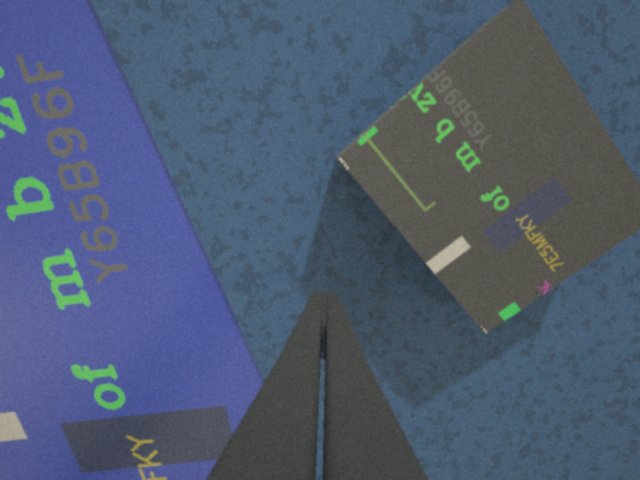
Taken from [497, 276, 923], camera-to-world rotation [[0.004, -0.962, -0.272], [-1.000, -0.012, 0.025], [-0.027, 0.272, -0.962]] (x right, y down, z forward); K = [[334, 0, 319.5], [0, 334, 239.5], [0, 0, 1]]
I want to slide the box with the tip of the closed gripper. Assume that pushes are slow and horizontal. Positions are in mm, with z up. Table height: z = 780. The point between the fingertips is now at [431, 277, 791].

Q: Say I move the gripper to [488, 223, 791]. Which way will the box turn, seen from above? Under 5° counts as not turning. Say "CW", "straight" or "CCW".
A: CW
